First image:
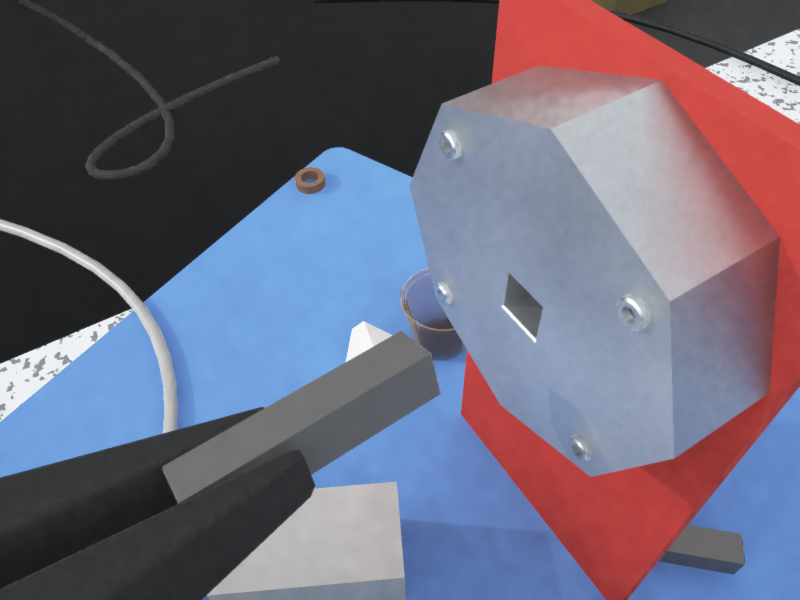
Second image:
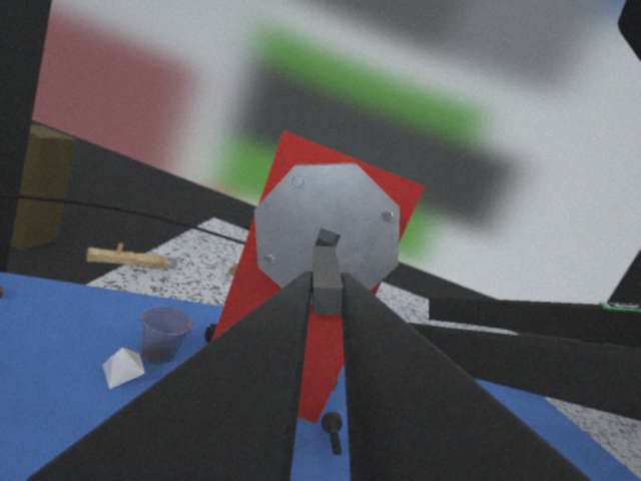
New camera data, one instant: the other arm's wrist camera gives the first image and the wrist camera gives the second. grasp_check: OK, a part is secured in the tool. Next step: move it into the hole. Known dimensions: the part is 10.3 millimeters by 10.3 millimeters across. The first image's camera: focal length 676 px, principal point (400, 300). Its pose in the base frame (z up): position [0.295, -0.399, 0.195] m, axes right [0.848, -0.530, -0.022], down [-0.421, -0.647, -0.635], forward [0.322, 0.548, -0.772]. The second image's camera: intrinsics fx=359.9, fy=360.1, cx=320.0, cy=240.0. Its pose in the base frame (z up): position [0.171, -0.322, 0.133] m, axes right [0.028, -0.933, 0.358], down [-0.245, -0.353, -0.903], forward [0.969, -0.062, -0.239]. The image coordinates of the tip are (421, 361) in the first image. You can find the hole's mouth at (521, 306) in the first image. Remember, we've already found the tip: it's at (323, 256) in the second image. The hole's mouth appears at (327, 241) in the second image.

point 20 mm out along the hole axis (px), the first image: (439, 350)
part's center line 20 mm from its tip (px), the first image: (334, 413)
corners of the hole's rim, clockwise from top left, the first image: (507, 272), (541, 307), (534, 340), (502, 306)
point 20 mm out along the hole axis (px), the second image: (326, 251)
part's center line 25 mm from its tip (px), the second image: (325, 274)
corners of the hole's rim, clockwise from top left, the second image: (321, 228), (340, 235), (332, 253), (314, 246)
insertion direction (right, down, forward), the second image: [0.03, -0.25, 0.97]
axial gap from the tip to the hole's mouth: 23.6 mm
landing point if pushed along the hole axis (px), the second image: (324, 243)
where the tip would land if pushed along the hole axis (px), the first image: (517, 310)
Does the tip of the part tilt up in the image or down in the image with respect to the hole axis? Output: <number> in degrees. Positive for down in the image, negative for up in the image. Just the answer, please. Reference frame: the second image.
-1
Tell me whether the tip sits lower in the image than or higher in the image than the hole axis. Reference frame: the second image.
lower
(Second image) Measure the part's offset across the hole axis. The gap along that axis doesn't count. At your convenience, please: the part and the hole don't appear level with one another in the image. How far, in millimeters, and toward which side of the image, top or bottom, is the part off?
Toward the bottom, 1.5 mm
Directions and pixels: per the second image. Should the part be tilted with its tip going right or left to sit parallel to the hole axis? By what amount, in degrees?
3° right
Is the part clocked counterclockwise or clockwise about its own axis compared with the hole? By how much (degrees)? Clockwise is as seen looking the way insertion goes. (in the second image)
19° counterclockwise
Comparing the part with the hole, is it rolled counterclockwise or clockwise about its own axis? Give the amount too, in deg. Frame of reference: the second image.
19° counterclockwise
